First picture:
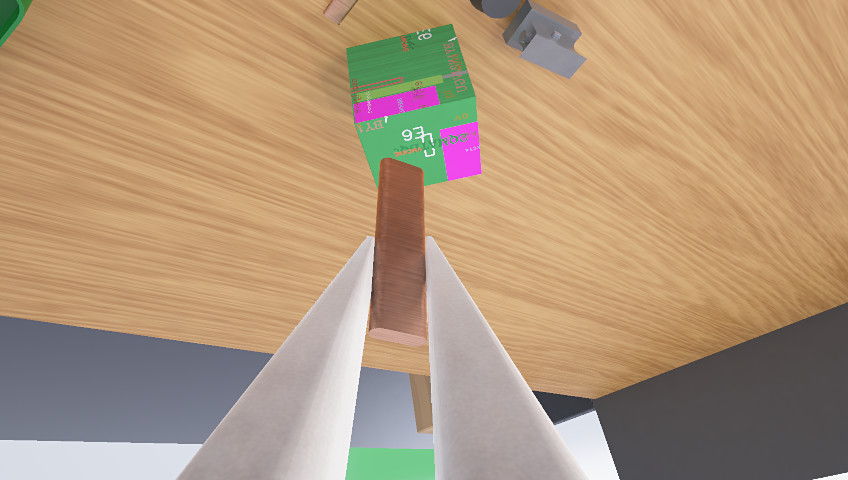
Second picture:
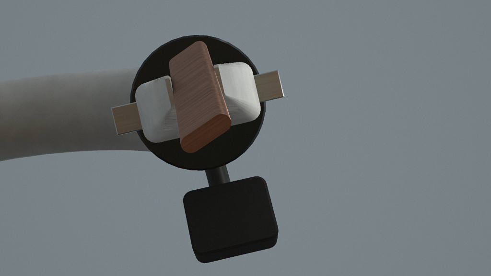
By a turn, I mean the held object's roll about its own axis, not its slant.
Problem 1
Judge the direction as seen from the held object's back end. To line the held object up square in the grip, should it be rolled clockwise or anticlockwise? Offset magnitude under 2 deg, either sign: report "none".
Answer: anticlockwise
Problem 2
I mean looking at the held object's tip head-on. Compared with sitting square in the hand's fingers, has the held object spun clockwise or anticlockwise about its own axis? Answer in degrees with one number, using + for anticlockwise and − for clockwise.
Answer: 23
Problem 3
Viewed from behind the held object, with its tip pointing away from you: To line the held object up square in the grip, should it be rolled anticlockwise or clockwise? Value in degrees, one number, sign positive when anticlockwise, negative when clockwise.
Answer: 23
